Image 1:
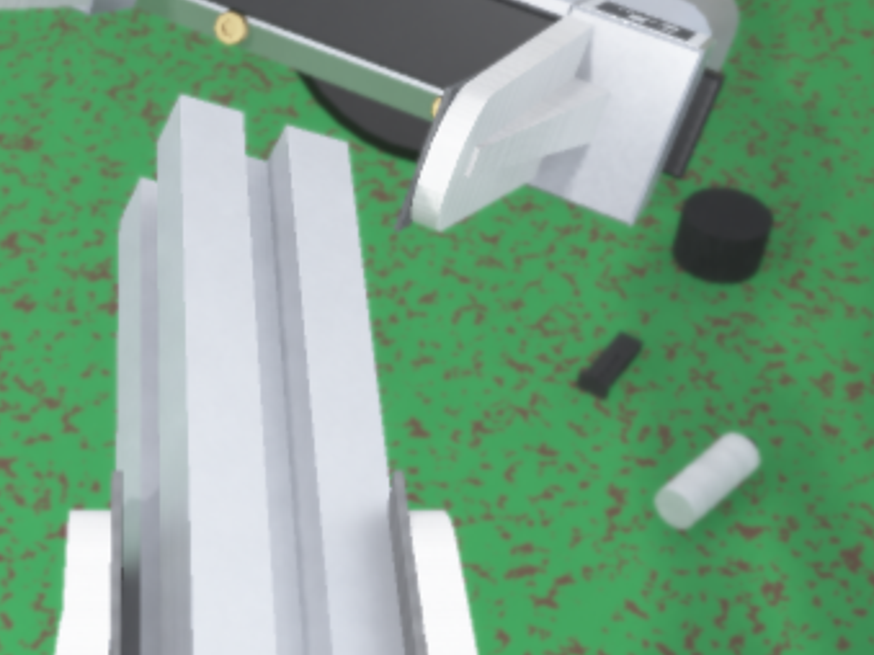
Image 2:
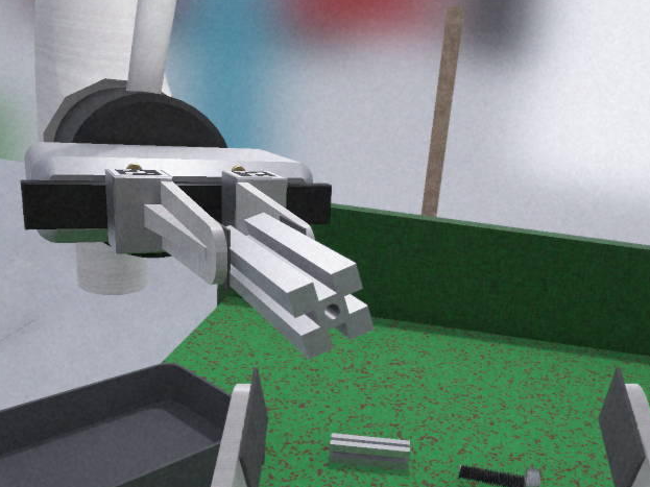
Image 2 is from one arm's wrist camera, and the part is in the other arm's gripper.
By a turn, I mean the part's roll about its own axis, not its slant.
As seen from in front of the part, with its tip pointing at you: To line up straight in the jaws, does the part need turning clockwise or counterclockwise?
Clockwise
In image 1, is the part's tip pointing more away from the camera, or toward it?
Away
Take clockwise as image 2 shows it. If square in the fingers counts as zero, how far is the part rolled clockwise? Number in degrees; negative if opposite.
-20
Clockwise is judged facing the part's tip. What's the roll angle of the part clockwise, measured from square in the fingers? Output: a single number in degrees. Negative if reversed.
-20
